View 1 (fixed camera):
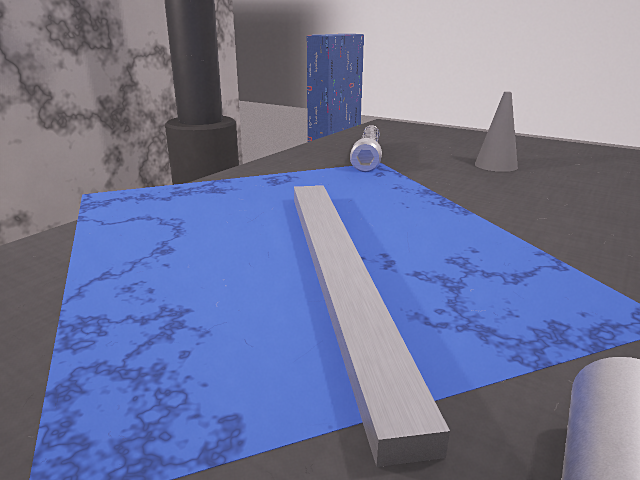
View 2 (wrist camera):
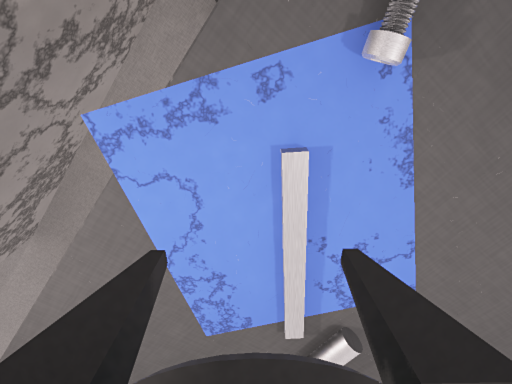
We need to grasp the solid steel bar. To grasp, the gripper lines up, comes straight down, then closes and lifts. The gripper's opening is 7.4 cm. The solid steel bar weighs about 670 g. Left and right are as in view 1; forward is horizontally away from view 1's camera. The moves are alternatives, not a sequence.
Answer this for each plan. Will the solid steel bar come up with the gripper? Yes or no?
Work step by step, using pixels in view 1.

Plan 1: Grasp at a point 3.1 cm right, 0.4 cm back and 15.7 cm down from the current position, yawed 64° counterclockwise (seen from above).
Open fingertips: (280, 210) and (314, 182)
Their height above the table: 0.5 cm
Way in: clear.
The fingers overlap it by 0.8 cm from their tips.
They meet a corner or a slope.
That's too steep for friction to hold.
Answer: No

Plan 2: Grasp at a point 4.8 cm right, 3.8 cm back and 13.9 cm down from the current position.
Open fingertips: (270, 189) and (367, 186)
Their height above the table: 2.3 cm
Way in: clear.
Between the pads: nothing. They close 1.1 cm short of it.
Answer: No

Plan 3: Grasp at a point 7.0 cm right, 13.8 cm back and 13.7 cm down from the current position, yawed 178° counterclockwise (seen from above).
Open fingertips: (293, 240) and (422, 238)
Their height above the table: 2.6 cm
Way in: clear.
Between the pads: nothing. They close 1.3 cm short of it.
Answer: No

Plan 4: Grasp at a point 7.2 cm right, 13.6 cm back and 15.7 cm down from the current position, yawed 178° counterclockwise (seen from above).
Open fingertips: (296, 270) and (421, 267)
Their height above the table: 0.6 cm
Way in: clear.
The fingers overlap it by 0.7 cm from their tips.
Width at the pads: 2.5 cm
Once gripped, the pads press on it about 5° from head-on.
Weight: about 670 g
Center of mass: (338, 267), 0.2 cm horizontally from the middle of where it's gripped
The pads can hold that.
Answer: Yes

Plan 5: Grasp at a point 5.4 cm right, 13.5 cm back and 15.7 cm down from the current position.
Open fingertips: (266, 271) and (390, 266)
Their height above the table: 0.5 cm
Way in: clear.
The fingers overlap it by 0.7 cm from their tips.
Width at the pads: 2.5 cm
Once gripped, the pads press on it head-on.
Weight: about 670 g
Center of mass: (338, 267), 0.1 cm horizontally from the middle of where it's gripped
The pads can hold that.
Answer: Yes
